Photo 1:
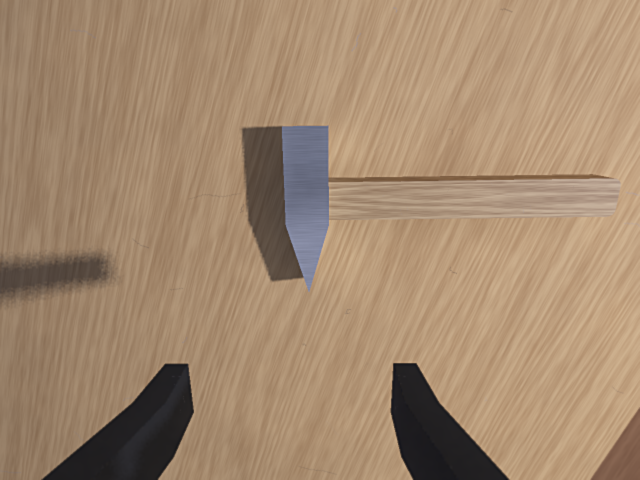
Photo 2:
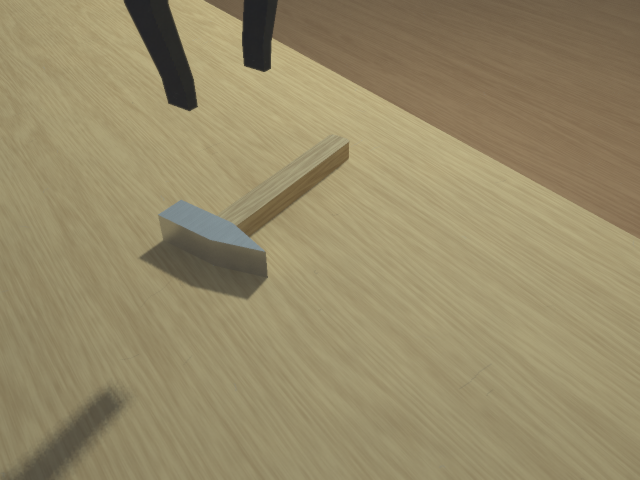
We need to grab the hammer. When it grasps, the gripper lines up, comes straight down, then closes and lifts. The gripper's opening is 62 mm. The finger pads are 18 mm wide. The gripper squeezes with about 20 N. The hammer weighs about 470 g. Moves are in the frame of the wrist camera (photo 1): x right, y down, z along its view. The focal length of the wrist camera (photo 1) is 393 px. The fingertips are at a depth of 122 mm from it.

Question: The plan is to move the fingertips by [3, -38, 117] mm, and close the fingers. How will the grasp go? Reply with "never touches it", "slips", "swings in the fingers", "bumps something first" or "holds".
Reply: never touches it

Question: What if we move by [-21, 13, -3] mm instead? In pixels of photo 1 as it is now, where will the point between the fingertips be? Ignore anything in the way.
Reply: [220, 434]

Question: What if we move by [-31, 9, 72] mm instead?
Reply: [238, 352]
